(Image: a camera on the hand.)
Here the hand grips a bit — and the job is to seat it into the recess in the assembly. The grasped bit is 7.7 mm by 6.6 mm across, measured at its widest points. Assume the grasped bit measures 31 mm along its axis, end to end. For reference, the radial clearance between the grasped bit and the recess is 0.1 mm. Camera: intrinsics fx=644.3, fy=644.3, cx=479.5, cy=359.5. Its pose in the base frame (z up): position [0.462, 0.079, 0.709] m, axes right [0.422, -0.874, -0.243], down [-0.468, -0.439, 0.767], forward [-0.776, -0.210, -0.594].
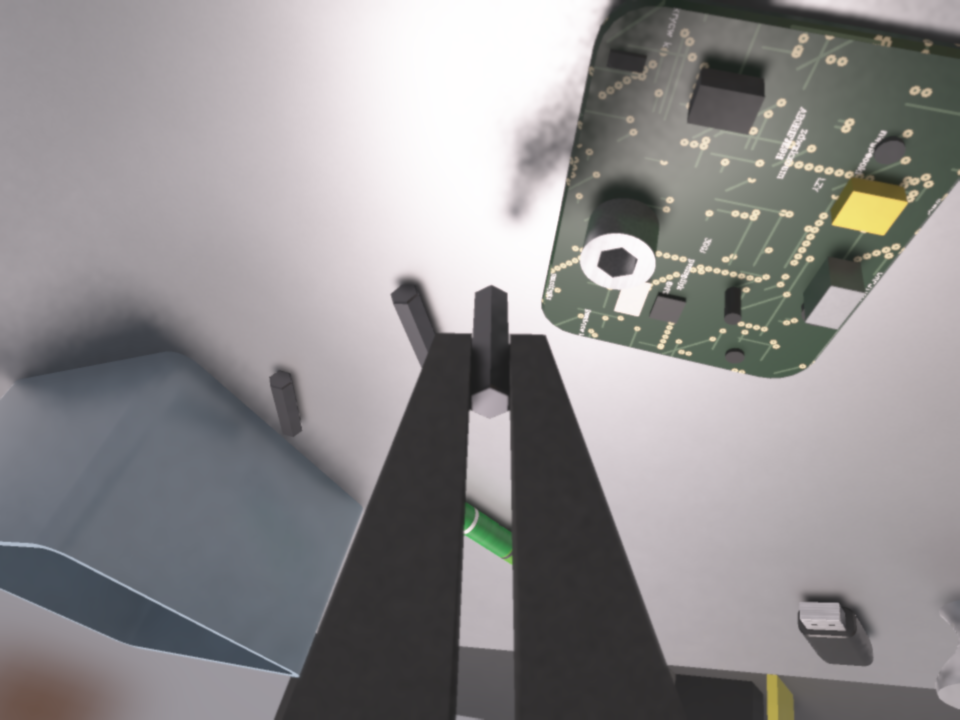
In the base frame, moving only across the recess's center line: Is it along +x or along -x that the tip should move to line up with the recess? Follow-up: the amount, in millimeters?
+x, 21 mm
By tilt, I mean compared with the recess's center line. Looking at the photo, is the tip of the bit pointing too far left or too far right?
It's pointing too far left.
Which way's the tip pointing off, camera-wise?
Away from the camera.
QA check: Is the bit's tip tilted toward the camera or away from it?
The tip is tilted 15° away from the camera.
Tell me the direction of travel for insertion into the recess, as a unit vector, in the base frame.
[0.00, 0.00, -1.00]
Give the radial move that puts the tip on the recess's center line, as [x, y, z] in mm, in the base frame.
[20.7, -15.3, 0.0]
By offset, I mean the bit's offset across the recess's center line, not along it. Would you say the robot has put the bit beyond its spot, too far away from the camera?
Yes
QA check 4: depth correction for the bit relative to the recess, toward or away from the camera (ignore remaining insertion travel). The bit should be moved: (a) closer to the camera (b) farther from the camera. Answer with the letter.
a
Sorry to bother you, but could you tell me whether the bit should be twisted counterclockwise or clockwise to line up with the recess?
Clockwise
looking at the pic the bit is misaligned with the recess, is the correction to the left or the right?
to the right
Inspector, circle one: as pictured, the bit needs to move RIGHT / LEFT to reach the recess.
Right
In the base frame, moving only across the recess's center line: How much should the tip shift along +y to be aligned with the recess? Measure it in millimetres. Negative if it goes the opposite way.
-15
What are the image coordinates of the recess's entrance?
(617, 262)
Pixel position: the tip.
(491, 299)
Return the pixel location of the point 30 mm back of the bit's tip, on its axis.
(489, 399)
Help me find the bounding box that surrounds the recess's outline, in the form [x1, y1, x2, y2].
[596, 247, 637, 277]
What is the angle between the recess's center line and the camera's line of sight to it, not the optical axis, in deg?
43 degrees
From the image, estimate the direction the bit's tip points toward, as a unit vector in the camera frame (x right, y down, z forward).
[0.02, -0.62, 0.78]
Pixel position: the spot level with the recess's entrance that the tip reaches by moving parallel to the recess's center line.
(495, 286)
